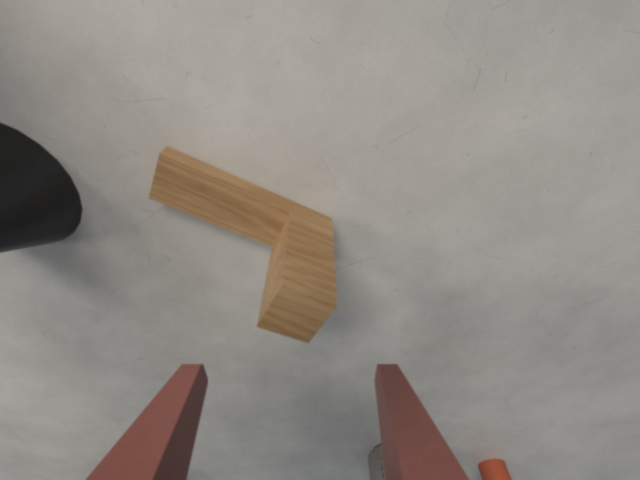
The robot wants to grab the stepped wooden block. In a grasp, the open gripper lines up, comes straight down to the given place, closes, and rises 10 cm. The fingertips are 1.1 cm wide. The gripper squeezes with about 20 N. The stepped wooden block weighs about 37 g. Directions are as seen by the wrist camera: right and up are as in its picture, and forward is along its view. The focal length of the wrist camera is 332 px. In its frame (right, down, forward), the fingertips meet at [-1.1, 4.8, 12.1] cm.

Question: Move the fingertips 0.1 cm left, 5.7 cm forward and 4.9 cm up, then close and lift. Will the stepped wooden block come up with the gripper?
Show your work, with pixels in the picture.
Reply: Open fingertips: [239, 237] and [355, 237]
Their height above the table: 1.4 cm
Way in: clear.
The fingers overlap it by 5.2 cm from their tips.
Width at the pads: 3.3 cm
Once gripped, the pads press on it head-on.
Weight: about 37 g
Center of mass: [276, 245], 1.5 cm horizontally from the middle of where it's gripped
The pads can hold that.
Answer: Yes

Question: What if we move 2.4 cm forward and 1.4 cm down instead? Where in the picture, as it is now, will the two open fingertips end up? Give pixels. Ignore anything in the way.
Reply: [224, 381] and [366, 381]

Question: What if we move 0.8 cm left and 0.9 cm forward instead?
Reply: [192, 362] and [351, 362]

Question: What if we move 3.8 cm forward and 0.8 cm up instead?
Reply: [233, 322] and [362, 322]
